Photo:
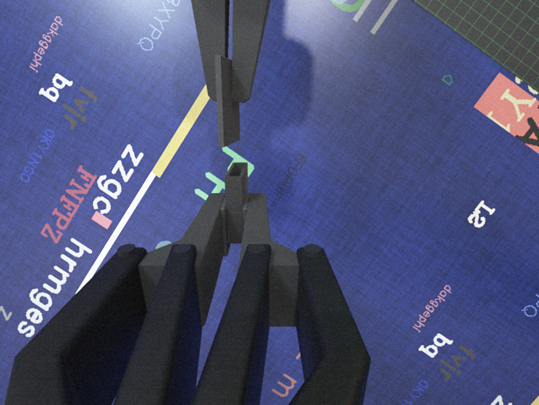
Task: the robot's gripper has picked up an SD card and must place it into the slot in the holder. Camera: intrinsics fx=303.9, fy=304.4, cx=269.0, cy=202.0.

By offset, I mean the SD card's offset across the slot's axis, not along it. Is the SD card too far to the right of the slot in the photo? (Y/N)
N

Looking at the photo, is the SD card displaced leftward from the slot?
Yes

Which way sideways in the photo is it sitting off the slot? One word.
left

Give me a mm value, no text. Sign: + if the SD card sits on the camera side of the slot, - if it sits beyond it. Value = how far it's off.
-4.0
